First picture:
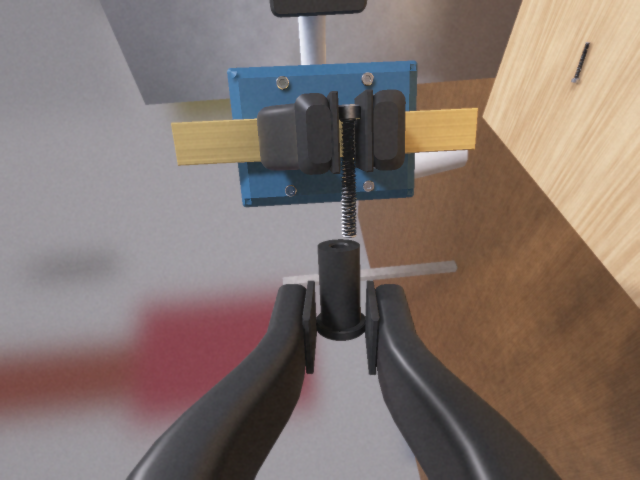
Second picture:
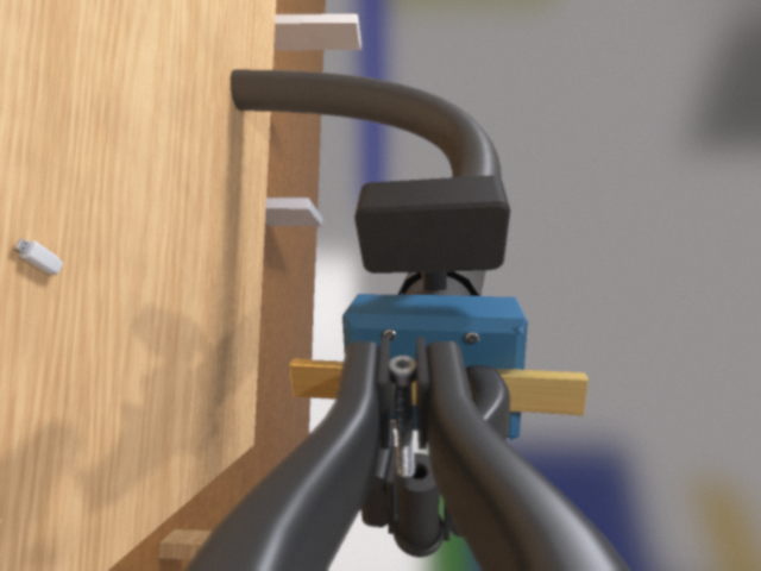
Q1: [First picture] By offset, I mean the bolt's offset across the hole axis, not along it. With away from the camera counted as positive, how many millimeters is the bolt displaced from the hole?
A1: 1.7 mm
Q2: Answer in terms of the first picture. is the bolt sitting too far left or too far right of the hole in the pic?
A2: too far right
